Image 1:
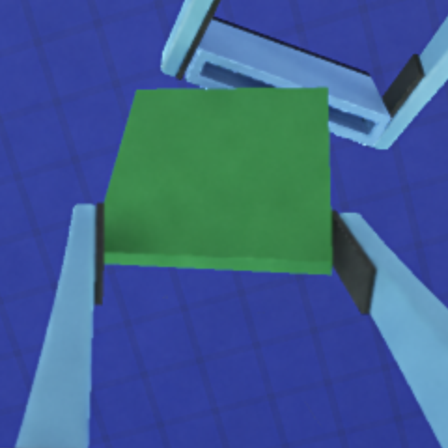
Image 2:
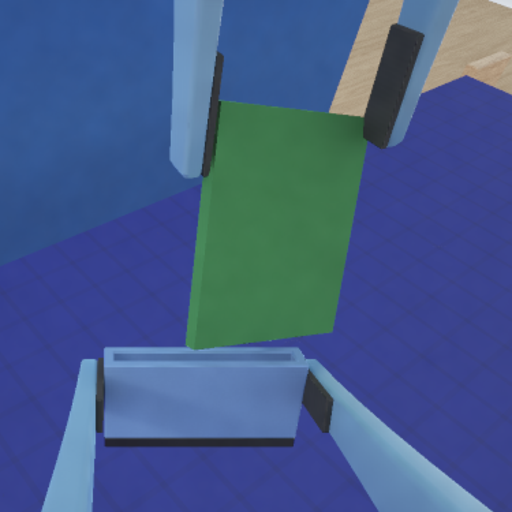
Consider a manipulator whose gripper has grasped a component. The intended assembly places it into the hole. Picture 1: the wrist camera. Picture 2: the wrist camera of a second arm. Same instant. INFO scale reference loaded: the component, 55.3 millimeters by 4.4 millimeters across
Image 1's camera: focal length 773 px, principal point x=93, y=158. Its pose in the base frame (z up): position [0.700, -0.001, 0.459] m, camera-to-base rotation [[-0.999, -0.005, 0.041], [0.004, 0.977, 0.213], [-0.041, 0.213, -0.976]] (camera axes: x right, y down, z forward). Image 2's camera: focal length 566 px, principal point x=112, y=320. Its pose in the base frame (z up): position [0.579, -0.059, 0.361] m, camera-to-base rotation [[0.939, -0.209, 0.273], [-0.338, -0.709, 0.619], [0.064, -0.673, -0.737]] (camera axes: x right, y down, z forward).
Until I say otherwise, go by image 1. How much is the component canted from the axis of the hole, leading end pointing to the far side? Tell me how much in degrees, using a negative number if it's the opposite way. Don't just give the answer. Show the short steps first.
Leading end at x=229, y=94
50 mm back along its center line: x=213, y=212
If it were straight, that would be at x=241, y=188
The difference has a component of 21.1 px to the far side
At about 3.4 px/mm, that's 21.1 / 3.4 = 6.2 mm
Its back end leans asin(6.2 / 50) = 7° that way, so its leading end points to the near side
=> -7

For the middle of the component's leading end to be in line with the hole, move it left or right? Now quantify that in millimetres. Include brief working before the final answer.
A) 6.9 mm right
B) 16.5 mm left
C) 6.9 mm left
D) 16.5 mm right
Leading end at x=229, y=94, hole at x=288, y=99
Gap along the axis ≈ 4.7 mm
Pushed straight in, it lands at x=228, y=86
Its miss has a component of 56.4 px left
Scale that way ≈ 3.42 px/mm
Offset = 56.4 / 3.42 = 16.5 mm
=> D

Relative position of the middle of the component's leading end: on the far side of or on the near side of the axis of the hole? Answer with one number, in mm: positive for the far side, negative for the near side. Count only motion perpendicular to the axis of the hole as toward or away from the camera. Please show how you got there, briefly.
Image 1: leading end at x=229, y=94, hole at x=288, y=99
Image 2: leading end at x=263, y=338, hole at x=204, y=356
Let g be the gap along the axis, d the offset away from image 1's camera, and s the offset to the right in image 1
s ≈ -16.5 mm
In image 1 it looks -6.1 mm out along the axis: 0.48 g + 0.88 d + 0.06 s = -6.1
In image 2 it looks 7.1 mm out along the axis: 0.85 g + 0.36 d - 0.37 s = 7.1
Solving: g = 4.7 mm, d = -8.4 mm
=> -8.4

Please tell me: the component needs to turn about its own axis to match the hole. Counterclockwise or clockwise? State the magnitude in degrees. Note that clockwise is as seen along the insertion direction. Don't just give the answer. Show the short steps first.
Across its leading end, its midline runs from x=137, y=94 to x=327, y=93
Matched to the hole, that would run from x=142, y=60 to x=316, y=127
So it's rolled about 27° counterclockwise
=> Clockwise, 27°

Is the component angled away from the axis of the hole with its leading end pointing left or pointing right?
Right

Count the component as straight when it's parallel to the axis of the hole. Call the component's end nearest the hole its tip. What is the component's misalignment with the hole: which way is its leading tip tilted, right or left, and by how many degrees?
Right, 9 degrees

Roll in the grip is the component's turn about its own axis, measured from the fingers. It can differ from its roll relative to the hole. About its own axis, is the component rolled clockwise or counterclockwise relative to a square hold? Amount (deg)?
Counterclockwise, 11°
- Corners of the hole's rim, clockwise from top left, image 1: x=205, y=62, x=377, y=123, x=368, y=136, x=199, y=76
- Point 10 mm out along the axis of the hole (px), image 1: x=292, y=115
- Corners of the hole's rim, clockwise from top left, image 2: x=114, y=351, x=291, y=351, x=296, y=360, x=114, y=360
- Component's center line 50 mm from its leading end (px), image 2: x=287, y=172
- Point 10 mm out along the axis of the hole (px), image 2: x=206, y=327
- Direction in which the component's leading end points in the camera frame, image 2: [-0.06, 0.95, 0.29]
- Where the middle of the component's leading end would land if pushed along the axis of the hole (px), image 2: x=261, y=351

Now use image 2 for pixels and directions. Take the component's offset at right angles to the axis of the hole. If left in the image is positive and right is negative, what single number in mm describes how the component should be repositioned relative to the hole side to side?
+17.2 mm

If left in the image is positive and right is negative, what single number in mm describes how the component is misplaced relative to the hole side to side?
-17.2 mm

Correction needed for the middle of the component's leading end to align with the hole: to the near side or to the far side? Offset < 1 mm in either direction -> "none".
Near side

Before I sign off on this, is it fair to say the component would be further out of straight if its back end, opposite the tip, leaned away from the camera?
Yes

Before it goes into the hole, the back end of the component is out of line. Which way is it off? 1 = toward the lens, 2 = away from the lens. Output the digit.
2
